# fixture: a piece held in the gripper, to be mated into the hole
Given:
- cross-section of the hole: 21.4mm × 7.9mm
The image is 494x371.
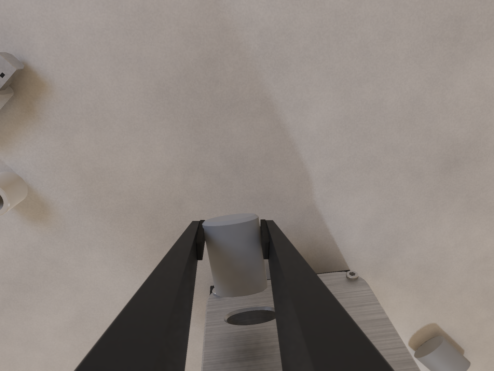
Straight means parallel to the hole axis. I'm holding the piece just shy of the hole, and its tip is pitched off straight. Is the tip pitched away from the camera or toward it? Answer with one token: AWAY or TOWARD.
TOWARD

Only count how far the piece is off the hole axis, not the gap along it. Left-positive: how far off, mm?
3 mm

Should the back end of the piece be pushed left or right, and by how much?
Right, 2°

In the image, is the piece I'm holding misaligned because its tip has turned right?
Yes

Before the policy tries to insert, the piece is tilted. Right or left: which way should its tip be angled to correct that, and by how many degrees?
Left, 2 degrees
